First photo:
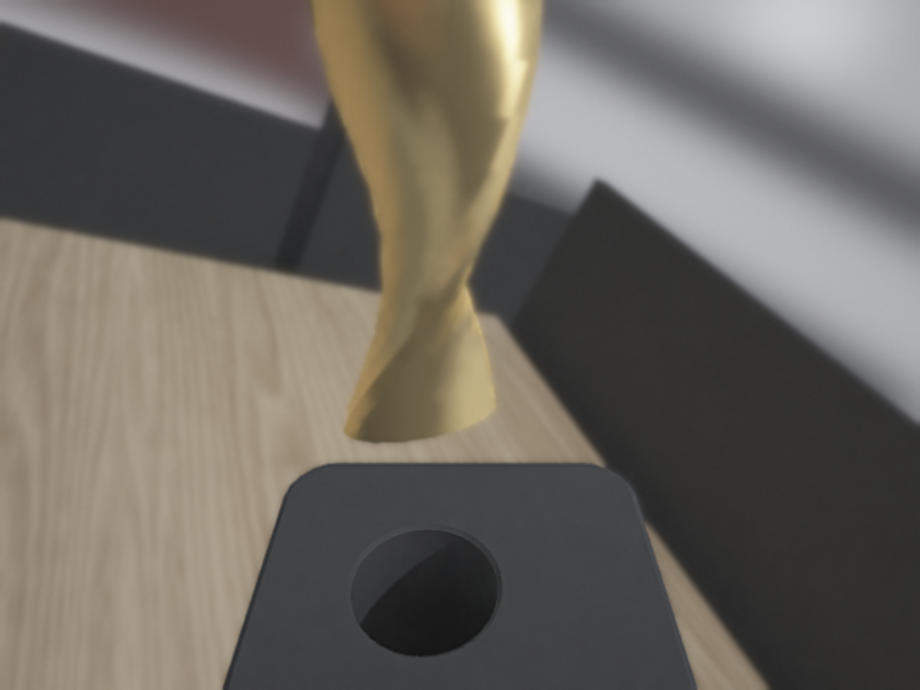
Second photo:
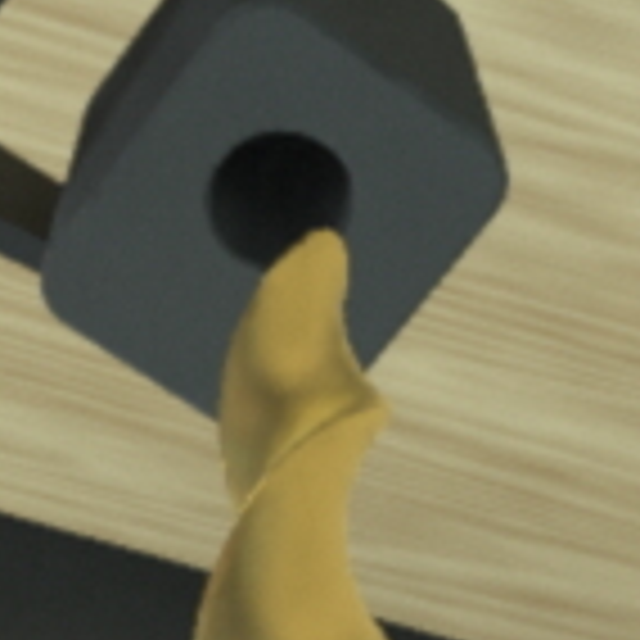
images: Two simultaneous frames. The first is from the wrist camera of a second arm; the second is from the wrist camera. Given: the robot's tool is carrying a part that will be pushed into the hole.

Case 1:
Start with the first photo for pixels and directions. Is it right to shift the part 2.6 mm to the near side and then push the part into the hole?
Not yet. Swing the part's back end 2 degrees left, pivoting on its leading end. Then make that move, and push it straight in.
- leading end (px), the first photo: [422, 414]
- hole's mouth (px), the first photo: [424, 584]
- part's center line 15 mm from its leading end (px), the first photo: [424, 227]
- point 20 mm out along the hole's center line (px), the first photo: [415, 396]
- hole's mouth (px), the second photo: [281, 201]
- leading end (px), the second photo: [308, 299]
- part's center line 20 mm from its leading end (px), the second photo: [305, 426]
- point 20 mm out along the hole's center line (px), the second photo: [282, 298]
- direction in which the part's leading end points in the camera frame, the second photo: [0.01, -0.39, 0.92]
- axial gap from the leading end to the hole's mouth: 16.3 mm
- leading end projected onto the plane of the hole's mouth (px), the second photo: [305, 220]
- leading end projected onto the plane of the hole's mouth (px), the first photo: [428, 558]
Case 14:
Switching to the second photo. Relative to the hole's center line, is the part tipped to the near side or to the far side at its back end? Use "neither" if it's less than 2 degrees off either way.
neither
